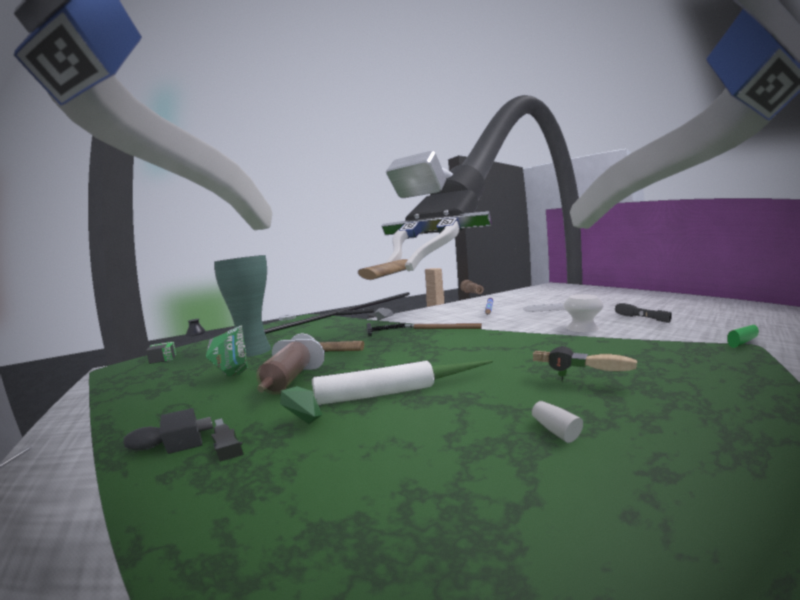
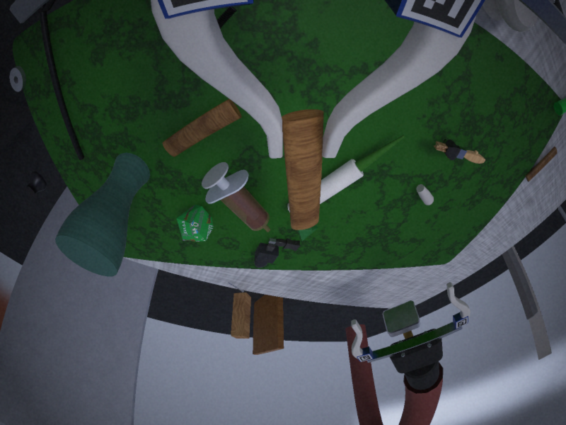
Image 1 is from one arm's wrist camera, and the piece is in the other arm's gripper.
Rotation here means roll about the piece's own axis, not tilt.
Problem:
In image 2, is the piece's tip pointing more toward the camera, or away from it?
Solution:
Away
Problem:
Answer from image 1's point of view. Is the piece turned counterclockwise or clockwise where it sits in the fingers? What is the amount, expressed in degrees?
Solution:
16° clockwise
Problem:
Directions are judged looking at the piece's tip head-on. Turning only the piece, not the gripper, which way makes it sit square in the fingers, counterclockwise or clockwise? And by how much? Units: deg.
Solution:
16° counterclockwise
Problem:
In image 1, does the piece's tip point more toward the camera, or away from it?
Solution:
Toward
